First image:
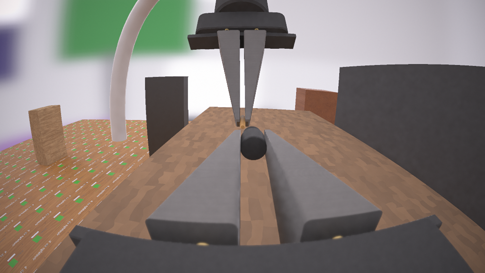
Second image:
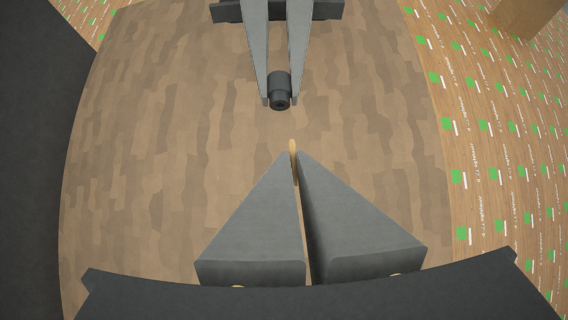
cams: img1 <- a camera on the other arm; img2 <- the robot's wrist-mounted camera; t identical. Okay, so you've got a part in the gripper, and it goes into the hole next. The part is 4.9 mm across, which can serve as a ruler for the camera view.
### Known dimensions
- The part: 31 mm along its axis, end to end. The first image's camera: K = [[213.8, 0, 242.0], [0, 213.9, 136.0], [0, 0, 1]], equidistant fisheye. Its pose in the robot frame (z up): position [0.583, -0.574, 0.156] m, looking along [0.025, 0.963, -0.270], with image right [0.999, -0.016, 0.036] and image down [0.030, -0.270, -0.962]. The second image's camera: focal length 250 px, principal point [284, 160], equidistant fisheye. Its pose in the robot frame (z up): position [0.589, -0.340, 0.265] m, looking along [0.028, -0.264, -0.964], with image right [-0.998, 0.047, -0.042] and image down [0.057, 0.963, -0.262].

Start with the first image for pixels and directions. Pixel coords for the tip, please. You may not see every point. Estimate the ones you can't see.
[242, 127]

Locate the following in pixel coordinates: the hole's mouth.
[252, 135]

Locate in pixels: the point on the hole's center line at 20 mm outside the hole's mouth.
[250, 126]

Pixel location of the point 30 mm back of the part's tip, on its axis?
[242, 117]

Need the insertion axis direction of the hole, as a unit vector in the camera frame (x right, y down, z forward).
[0.00, 0.35, -0.93]

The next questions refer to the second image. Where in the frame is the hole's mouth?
[279, 105]

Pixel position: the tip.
[291, 139]

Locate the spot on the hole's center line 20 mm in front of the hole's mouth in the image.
[280, 132]

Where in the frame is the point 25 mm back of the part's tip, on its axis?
[293, 177]

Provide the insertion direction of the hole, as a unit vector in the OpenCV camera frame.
[-0.03, -0.94, 0.35]

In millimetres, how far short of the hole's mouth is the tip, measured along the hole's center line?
24.8 mm

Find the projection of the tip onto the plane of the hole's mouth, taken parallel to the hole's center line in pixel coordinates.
[290, 107]

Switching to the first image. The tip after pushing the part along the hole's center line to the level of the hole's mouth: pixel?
[242, 137]

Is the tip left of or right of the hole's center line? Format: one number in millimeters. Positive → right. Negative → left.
-7.1

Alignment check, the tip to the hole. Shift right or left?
Right

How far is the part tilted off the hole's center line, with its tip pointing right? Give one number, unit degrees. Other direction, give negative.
0

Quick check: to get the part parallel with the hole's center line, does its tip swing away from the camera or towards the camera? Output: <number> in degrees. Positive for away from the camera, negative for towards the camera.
0

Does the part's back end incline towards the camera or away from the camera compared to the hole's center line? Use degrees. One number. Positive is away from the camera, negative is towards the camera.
0

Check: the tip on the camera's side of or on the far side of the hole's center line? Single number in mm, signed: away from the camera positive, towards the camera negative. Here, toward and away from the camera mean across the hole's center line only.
1.5

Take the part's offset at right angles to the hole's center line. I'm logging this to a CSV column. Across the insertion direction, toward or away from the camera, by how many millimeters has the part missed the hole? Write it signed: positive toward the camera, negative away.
-1.5

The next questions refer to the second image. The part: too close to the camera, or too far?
Too far

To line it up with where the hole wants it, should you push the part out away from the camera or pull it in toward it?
Pull in
